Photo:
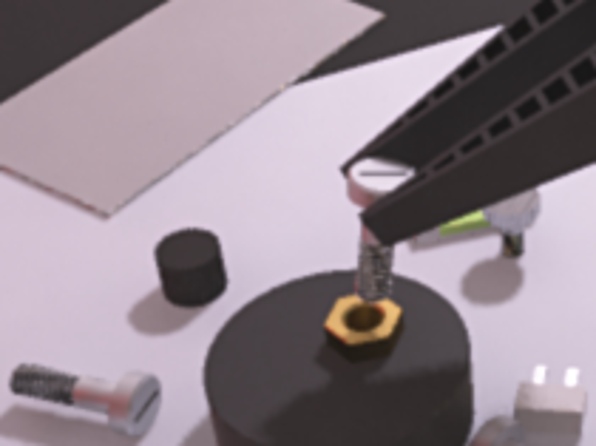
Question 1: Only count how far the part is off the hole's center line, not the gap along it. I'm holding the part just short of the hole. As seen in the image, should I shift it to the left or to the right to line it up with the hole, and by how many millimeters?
To the left, 4.1 mm
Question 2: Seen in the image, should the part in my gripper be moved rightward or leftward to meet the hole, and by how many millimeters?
Leftward, 4.1 mm
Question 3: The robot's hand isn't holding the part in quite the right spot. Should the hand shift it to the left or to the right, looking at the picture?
It should shift it to the left.
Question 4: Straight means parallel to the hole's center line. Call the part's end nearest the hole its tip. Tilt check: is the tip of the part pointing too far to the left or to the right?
left
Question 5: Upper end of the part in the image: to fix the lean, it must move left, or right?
left
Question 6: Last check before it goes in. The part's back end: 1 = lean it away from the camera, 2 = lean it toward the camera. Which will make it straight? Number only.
2
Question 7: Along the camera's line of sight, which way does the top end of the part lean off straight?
Away from the camera
